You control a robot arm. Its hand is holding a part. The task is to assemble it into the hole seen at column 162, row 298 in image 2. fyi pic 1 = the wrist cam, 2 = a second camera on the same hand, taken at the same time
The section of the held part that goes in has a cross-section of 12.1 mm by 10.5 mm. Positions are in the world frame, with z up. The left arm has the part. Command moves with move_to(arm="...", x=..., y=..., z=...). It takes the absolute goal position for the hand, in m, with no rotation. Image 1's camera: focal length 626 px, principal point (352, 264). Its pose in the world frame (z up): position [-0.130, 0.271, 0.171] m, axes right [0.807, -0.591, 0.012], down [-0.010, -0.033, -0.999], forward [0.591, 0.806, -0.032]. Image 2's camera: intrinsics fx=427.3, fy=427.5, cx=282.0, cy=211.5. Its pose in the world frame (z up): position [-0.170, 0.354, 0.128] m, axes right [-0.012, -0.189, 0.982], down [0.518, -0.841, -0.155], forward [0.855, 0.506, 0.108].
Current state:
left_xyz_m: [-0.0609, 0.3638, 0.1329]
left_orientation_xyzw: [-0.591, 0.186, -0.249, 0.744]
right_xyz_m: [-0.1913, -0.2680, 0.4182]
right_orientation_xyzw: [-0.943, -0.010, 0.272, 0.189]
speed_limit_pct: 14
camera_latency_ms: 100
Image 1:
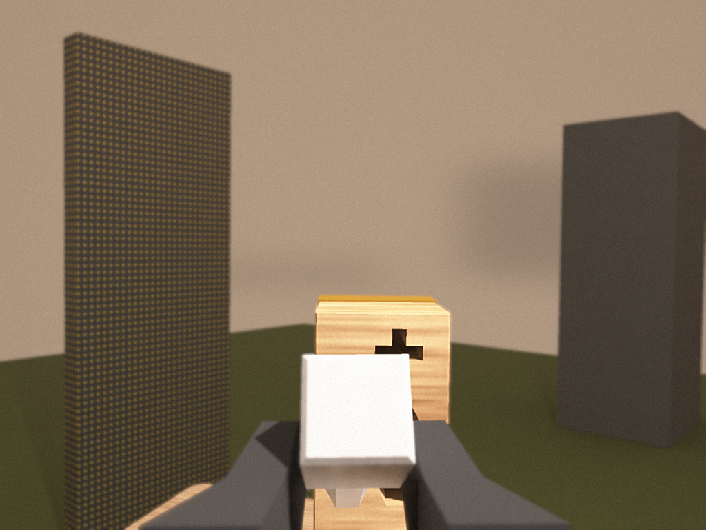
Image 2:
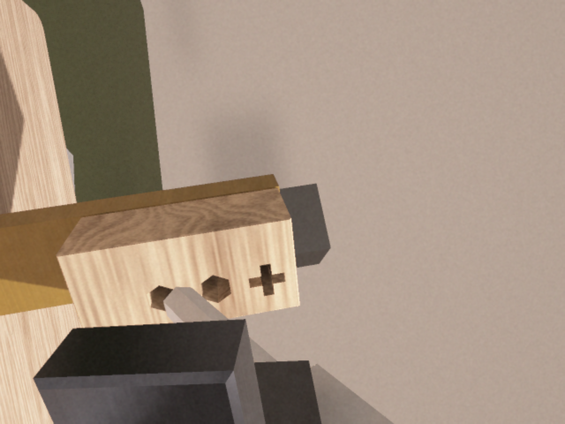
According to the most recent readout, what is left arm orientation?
[-0.591, 0.186, -0.249, 0.744]
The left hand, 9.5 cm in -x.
move_to(arm="left", x=-0.1559, y=0.3638, z=0.1329)
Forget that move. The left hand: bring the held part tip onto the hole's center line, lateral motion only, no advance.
move_to(arm="left", x=-0.0476, y=0.3543, z=0.1212)
